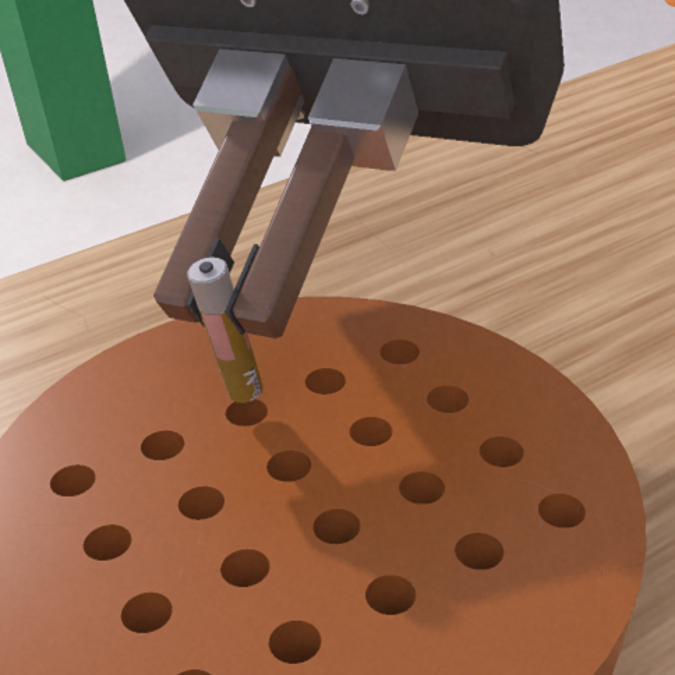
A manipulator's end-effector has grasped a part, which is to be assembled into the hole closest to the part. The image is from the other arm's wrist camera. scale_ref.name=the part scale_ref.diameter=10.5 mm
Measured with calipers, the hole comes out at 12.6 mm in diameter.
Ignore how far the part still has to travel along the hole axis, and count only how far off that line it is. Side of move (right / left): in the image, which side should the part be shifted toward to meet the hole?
Left

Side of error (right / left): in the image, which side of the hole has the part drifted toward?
Right

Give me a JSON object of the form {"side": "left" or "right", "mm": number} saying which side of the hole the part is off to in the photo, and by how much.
{"side": "right", "mm": 0.7}

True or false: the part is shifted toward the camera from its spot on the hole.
False

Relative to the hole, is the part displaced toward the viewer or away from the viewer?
Away from the viewer

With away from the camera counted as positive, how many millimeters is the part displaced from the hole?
1.1 mm

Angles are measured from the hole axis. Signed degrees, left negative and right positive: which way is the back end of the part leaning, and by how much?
-7°

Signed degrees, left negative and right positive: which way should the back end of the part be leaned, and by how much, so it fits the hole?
+7°

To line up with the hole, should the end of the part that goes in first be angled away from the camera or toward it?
toward

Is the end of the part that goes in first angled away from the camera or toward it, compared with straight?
away

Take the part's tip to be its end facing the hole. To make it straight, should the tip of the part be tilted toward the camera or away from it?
The tip should be tilted 4° toward the camera.
